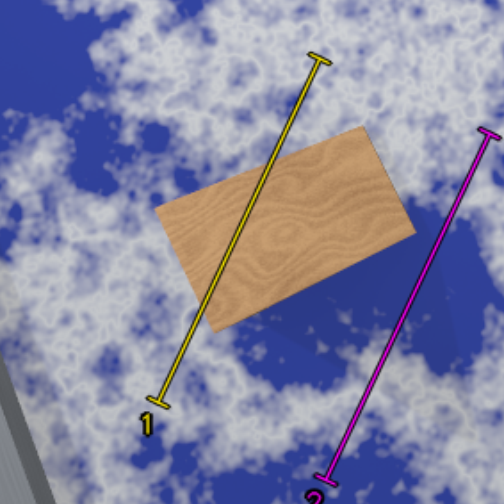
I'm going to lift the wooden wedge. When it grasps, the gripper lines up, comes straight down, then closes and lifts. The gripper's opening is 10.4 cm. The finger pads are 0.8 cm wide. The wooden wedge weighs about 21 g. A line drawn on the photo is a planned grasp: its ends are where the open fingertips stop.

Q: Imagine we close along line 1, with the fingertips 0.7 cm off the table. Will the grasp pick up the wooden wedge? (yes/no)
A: no
